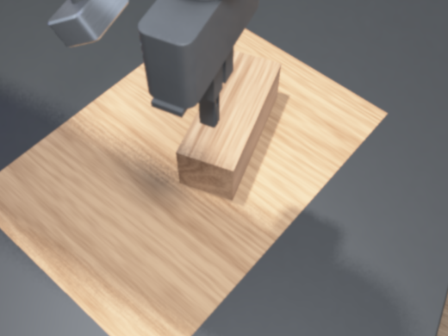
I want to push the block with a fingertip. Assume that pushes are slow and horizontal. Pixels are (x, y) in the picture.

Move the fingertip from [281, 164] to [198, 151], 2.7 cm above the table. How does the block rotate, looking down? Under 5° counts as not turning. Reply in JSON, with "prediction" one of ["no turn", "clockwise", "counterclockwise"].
{"prediction": "clockwise"}
